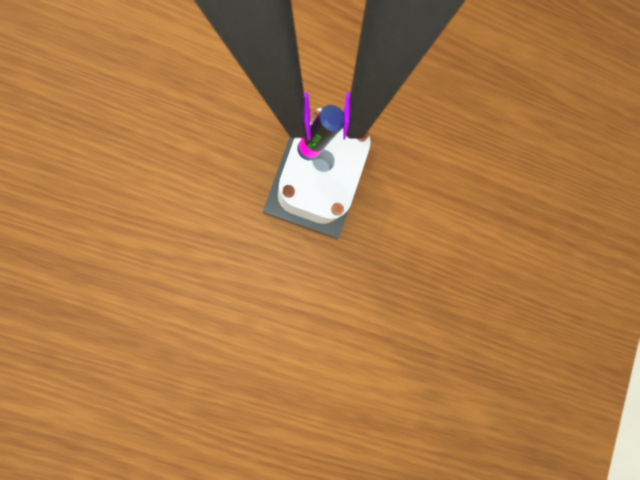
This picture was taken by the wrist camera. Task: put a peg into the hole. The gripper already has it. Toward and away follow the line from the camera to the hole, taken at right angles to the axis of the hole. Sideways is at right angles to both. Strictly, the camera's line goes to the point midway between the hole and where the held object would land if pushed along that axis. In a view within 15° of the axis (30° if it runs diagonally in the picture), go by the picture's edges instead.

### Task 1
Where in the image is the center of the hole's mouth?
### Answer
(324, 160)
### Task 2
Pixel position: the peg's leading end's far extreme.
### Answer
(309, 144)
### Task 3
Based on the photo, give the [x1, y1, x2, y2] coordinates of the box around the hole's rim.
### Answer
[312, 148, 335, 171]
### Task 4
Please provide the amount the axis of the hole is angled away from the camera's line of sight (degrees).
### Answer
18.8°
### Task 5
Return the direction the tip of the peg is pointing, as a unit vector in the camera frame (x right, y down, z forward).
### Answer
[-0.33, 0.12, 0.94]
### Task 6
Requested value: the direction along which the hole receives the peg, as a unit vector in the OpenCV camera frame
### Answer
[-0.15, 0.06, 0.99]
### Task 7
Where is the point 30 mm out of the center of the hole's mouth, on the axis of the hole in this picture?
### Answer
(336, 137)
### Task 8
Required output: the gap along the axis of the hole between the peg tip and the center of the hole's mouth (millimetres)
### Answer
12.5 mm
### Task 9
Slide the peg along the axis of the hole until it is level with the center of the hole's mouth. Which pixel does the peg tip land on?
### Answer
(303, 159)
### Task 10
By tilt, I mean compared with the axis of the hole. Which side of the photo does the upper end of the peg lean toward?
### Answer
The right.
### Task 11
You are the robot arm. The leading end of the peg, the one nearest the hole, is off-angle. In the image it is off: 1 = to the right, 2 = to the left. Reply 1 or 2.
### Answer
2
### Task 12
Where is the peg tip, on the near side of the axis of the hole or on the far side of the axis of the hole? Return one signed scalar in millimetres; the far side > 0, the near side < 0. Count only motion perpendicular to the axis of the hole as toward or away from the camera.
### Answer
-3.8
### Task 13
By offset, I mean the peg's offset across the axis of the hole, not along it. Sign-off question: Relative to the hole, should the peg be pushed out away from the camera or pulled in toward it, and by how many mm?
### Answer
Out away from the camera, 3.8 mm
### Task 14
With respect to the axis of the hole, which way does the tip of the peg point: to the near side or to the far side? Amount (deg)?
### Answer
near side, 7.8°
